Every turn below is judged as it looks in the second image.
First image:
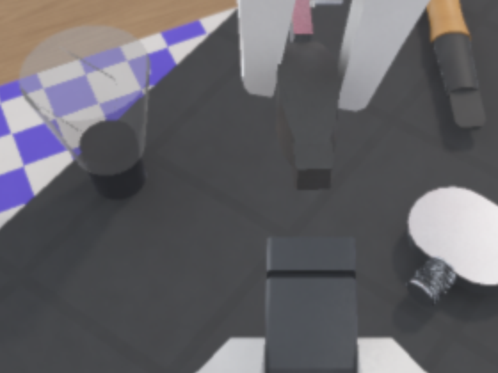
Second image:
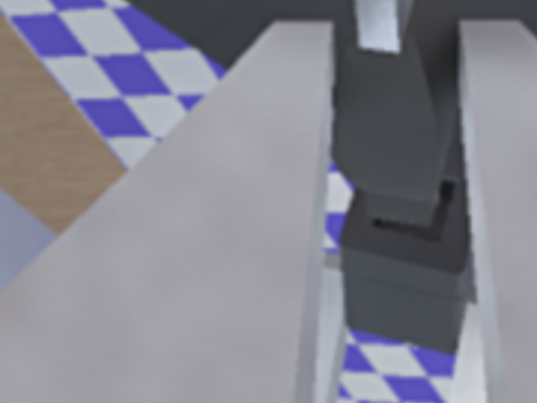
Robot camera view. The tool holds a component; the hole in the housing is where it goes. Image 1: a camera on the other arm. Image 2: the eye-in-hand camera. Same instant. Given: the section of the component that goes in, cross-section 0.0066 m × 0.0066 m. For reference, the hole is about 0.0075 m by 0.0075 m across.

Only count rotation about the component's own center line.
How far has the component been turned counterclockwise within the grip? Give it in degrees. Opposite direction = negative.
-13.0
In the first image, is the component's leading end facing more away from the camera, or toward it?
toward
